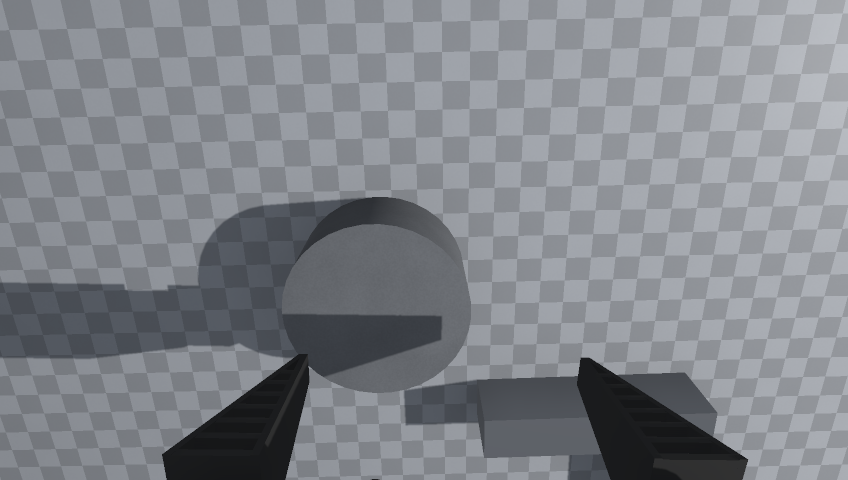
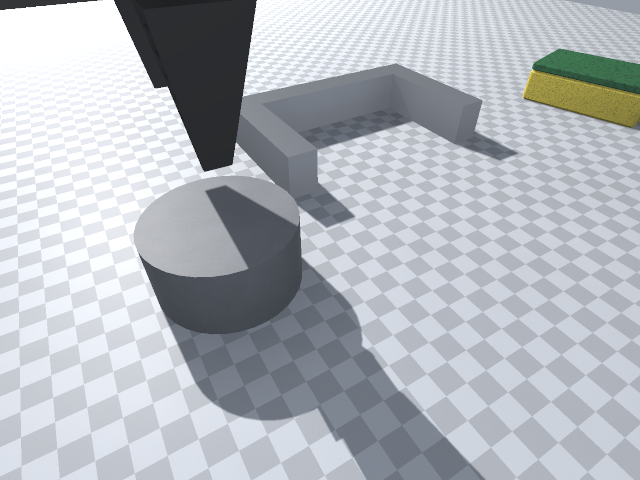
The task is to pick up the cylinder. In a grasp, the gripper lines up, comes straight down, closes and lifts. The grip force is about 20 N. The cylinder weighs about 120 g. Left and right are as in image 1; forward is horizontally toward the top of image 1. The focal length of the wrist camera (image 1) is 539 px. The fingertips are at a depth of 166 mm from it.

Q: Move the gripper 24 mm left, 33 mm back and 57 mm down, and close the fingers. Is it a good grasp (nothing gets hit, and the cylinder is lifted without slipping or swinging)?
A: No

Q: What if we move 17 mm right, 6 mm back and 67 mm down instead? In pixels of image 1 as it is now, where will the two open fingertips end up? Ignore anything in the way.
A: (380, 290) and (573, 293)

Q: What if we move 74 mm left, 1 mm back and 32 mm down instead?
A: (119, 322) and (349, 325)
